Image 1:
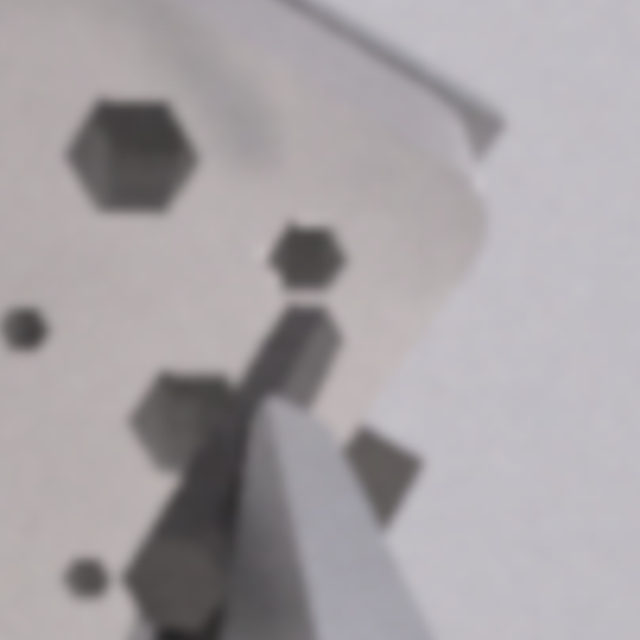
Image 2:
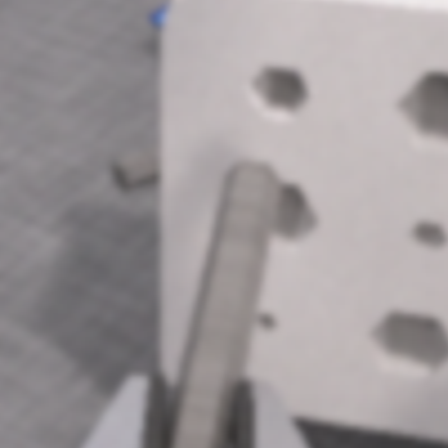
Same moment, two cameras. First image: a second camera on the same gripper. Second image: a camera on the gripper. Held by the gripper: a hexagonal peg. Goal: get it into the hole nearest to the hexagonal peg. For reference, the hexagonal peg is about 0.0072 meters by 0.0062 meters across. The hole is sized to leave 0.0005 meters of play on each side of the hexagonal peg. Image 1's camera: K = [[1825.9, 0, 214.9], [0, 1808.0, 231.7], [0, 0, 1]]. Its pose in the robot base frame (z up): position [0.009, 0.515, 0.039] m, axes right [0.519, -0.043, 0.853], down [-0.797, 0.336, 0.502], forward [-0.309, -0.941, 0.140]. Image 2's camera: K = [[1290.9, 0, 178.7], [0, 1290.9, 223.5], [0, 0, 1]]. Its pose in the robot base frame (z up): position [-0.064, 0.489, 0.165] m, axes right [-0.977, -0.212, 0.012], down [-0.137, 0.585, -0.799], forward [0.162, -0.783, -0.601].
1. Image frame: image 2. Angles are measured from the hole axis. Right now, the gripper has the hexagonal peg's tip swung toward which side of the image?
Left

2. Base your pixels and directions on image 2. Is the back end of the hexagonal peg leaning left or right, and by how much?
Right, 3°

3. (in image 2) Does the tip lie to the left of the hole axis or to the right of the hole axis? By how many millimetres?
0 mm

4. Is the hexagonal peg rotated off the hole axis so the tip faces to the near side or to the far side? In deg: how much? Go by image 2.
10° to the near side

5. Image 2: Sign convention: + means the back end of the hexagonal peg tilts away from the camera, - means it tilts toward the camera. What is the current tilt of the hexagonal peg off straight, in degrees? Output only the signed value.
+10

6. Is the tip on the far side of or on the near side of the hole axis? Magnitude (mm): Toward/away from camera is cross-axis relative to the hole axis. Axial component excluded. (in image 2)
0 mm
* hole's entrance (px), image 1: [305, 258]
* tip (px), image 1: [306, 335]
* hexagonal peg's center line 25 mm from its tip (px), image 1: [254, 432]
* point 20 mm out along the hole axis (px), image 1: [305, 333]
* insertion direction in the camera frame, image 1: [0.04, -0.34, 0.94]
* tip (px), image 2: [253, 178]
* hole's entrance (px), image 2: [279, 93]
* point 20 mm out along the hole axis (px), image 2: [255, 175]
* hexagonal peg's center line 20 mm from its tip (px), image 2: [226, 302]
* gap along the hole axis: 21 mm
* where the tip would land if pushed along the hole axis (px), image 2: [279, 93]
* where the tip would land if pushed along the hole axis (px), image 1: [305, 257]

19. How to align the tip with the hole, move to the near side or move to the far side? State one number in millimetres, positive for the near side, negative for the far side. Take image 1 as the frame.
0

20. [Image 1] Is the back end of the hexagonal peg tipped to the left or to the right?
left

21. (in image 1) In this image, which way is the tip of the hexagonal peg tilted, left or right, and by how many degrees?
Right, 10 degrees
